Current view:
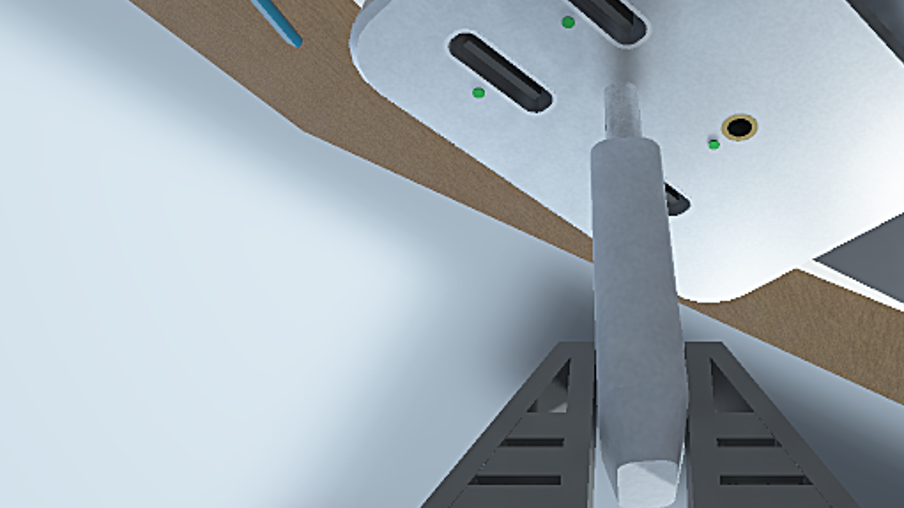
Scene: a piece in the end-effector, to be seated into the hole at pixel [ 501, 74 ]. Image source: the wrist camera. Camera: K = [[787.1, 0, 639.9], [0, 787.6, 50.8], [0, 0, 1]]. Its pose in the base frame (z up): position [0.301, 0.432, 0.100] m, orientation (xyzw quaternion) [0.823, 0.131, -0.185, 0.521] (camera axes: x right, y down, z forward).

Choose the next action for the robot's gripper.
Swing the piece's back end 5° left and 4° to the near side, pivoting on its tip. Roll it 43° counterclockwise, as seen from its back end. Shift the piece 19.8 mm left and 0.8 mm to the near side. Then guide it straight in.
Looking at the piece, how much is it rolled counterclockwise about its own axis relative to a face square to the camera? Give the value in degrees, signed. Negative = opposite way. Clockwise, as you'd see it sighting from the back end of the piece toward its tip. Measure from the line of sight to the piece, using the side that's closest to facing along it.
-2
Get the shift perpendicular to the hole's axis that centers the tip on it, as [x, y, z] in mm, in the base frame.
[-18.3, 2.9, 7.1]
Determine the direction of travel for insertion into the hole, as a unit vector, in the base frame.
[-0.38, -0.46, -0.80]
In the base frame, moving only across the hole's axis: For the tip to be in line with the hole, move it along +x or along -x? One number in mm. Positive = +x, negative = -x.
-18.3
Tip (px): x=621, y=125
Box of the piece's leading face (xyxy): [604, 81, 637, 165]
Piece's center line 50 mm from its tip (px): x=645, y=464
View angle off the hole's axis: 40°
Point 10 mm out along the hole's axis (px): x=492, y=115
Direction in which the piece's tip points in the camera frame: [-0.07, -0.67, 0.74]
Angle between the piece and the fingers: 6°
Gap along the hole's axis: 8.1 mm
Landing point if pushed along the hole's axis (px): x=622, y=91
